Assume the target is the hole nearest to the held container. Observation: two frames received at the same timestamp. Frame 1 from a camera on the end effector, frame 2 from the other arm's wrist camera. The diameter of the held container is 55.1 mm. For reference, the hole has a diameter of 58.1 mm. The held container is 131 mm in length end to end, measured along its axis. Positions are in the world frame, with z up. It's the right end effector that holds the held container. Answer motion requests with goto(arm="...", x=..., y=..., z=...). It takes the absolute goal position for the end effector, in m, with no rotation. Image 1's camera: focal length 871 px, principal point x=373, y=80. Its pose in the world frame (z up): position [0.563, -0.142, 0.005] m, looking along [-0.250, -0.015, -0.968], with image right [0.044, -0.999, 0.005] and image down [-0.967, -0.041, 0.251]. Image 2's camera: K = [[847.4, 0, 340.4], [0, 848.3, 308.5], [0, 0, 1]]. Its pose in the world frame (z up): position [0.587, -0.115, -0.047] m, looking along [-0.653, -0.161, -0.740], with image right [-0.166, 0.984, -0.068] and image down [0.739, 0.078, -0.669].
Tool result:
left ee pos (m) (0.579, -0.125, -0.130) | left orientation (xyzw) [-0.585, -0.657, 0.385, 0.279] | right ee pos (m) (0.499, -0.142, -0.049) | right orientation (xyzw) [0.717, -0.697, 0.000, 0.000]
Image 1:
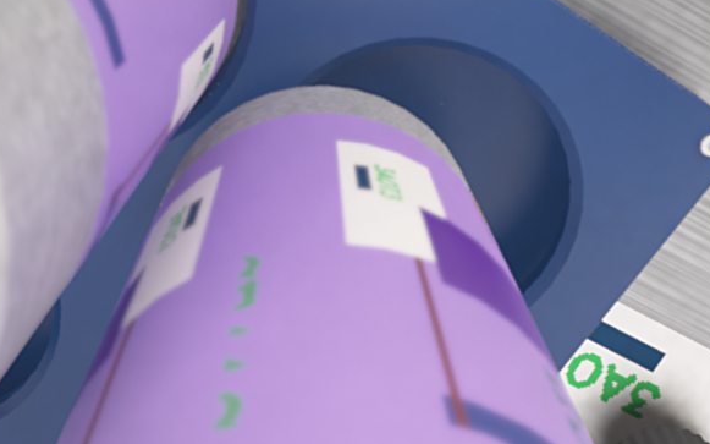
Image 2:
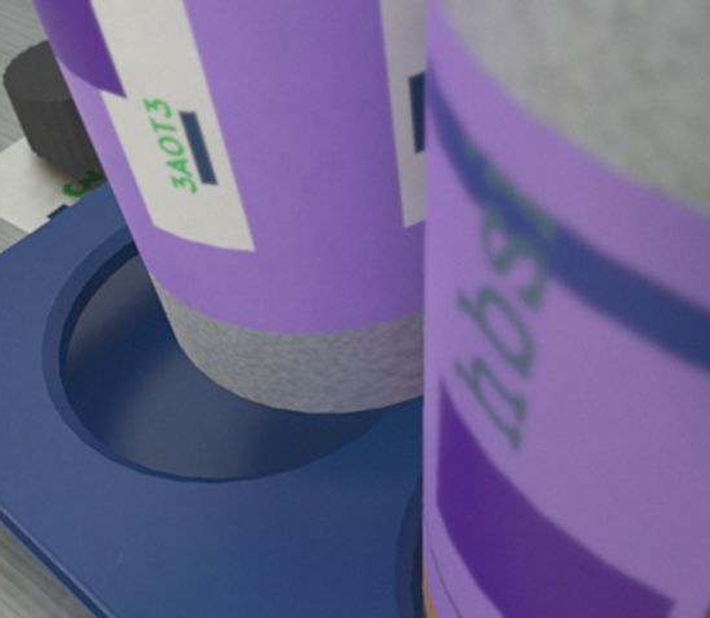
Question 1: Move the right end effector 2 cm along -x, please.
goto(arm="right", x=0.479, y=-0.142, z=-0.049)
